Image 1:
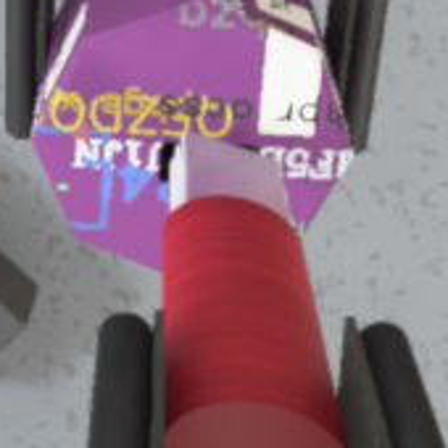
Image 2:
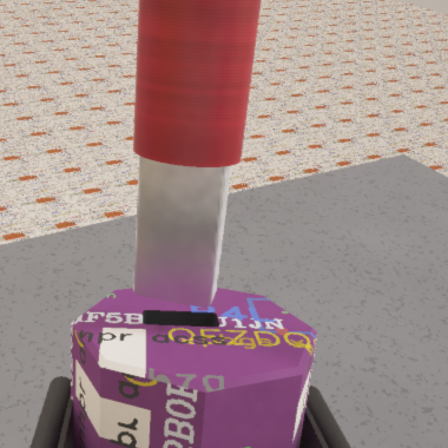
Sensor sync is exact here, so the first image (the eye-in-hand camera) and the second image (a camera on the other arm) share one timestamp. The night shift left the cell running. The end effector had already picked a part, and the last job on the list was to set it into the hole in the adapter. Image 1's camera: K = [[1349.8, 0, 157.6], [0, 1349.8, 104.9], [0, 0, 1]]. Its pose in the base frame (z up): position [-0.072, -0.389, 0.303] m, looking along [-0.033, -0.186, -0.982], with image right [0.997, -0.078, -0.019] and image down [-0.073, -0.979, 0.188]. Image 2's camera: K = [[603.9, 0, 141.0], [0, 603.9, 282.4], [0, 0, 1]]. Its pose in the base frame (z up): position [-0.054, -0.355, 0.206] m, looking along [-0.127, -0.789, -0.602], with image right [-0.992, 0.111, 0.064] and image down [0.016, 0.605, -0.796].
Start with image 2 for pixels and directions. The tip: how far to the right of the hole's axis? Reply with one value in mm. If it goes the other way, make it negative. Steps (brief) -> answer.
Tip at (174, 293), hole at (180, 318)
Gap along the axis ≈ 5.5 mm
Pushed straight in, it lands at (172, 326)
Its miss has a component of 7.1 px left
Scale that way ≈ 6.37 px/mm
Offset = 7.1 / 6.37 = 1.1 mm
Final answer: -1.1

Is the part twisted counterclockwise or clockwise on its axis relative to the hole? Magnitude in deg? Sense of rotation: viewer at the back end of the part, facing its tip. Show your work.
Across its tip, its midline runs from (139, 286) to (211, 300)
Matched to the hole, that would run from (137, 291) to (212, 295)
So it's rolled about 16° clockwise
Final answer: Clockwise, 16°

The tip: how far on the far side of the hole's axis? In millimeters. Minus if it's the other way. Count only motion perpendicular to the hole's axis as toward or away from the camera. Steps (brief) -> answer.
Image 2: tip at (174, 293), hole at (180, 318)
Image 1: tip at (224, 165), hole at (209, 164)
Let g be the gap along the axis, d the offset away from image 2's camera, and s the offset to the right in image 2
s ≈ -1.1 mm
In image 2 it looks 3.7 mm out along the axis: 0.92 g + 0.4 d = 3.7
In image 1 it looks 0.2 mm out along the axis: 0.5 g + 0.85 d - 0.17 s = 0.2
Solving: g = 5.4 mm, d = -3.2 mm
Final answer: -3.2

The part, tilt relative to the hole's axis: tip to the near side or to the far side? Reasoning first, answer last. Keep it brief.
If it were straight, the part would be seen about 69° from end-on
It's seen about 60° from end-on
Its back end leans 69 - 60 = 9° to the near side, so its tip points to the far side
Final answer: Far side
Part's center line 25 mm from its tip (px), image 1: (234, 258)
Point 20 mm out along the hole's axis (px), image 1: (214, 257)
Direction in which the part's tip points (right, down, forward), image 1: [0.00, -0.33, 0.95]
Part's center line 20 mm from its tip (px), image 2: (185, 165)
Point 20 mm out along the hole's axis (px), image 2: (188, 194)
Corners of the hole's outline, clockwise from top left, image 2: (142, 309), (216, 312), (220, 327), (142, 324)
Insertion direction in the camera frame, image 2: [-0.04, 0.94, 0.35]
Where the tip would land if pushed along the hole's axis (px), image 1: (222, 142)

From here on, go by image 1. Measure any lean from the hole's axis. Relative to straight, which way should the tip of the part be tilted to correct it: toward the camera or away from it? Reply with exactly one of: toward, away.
toward
